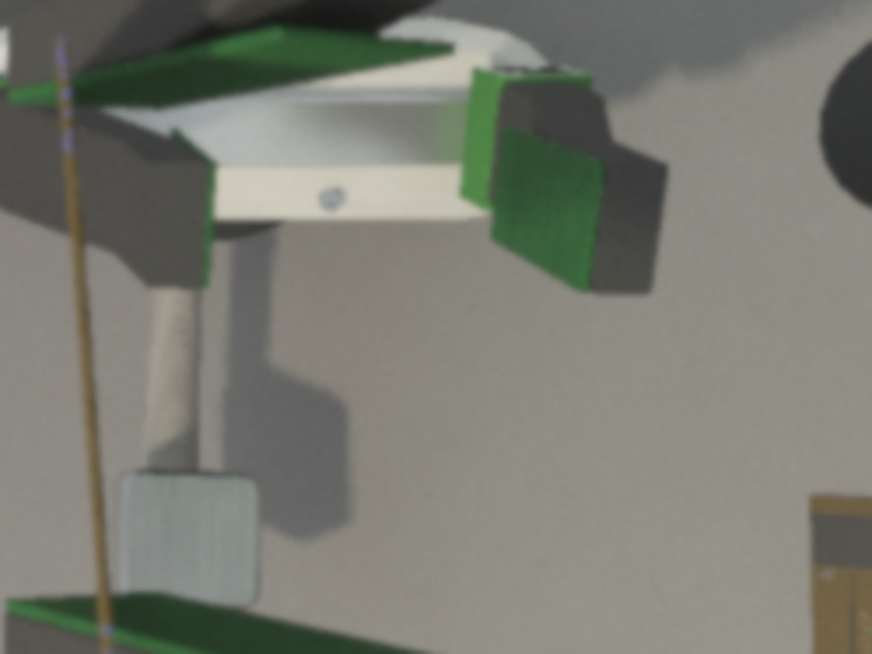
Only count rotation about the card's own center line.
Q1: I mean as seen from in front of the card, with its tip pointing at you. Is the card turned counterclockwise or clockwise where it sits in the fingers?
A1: Clockwise
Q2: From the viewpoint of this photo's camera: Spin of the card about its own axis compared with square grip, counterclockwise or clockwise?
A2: Counterclockwise
